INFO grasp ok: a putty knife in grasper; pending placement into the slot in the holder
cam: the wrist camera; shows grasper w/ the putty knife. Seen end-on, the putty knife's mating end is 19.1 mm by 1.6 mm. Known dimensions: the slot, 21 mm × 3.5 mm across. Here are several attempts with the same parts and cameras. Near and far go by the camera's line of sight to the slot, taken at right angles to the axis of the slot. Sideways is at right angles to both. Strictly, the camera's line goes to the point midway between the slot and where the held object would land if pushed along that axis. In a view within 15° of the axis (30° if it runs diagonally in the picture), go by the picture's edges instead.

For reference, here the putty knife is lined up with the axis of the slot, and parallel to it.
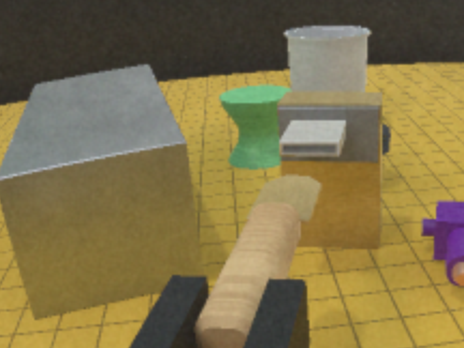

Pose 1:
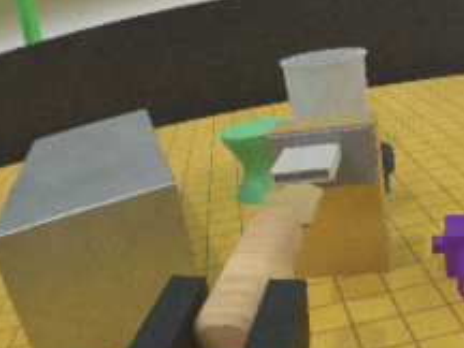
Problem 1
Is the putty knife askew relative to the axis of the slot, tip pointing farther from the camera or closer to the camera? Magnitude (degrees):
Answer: 0°

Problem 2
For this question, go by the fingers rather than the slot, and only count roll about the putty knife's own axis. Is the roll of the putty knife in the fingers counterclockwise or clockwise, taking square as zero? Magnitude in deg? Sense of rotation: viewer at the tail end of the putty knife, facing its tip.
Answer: 6° counterclockwise

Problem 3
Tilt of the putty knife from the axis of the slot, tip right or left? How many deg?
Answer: 0°

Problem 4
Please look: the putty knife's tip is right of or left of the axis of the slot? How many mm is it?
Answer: 0.5 mm right

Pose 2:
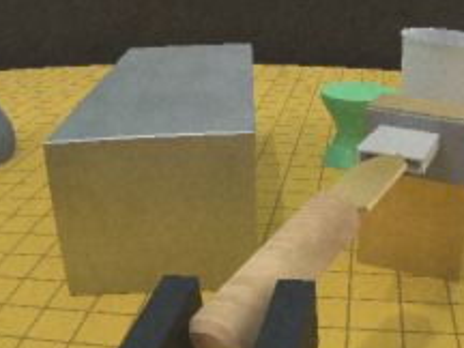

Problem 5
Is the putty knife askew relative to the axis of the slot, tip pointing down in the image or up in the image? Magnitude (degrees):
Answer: 9° up

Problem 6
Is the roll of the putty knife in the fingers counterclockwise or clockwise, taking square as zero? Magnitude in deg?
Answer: 17° counterclockwise

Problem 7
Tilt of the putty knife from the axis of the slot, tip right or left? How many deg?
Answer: 9° right

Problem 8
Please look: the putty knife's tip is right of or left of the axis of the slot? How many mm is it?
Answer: 2.0 mm right

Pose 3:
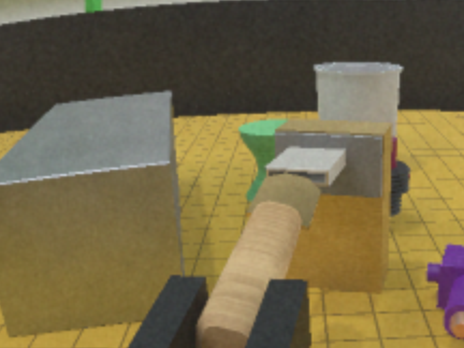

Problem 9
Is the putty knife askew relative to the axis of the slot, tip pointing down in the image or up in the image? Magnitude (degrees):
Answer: 5° up

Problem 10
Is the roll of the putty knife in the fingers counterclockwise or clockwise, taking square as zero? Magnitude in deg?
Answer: 14° clockwise

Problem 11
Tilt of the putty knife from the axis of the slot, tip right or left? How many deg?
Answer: 6° left

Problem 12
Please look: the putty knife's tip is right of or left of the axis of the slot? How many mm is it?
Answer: 1.7 mm right

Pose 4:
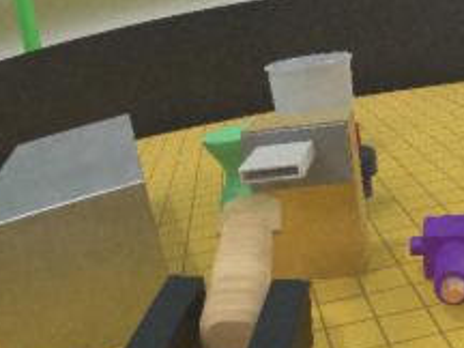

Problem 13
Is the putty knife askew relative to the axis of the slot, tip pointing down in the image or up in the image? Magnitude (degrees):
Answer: 1° down

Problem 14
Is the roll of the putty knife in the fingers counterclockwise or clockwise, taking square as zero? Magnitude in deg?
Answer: 0°

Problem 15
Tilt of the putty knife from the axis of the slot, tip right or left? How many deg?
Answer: 11° left

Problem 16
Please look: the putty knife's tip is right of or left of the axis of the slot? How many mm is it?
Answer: 4.0 mm left

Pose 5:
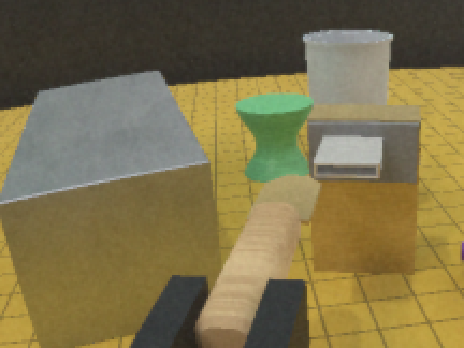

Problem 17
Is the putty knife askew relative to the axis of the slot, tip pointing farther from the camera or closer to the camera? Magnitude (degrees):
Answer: 0°

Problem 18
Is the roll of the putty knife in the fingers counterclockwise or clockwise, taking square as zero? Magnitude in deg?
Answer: 0°

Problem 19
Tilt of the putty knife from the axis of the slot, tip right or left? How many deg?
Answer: 0°

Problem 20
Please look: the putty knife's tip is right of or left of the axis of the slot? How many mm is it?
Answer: 15.7 mm left
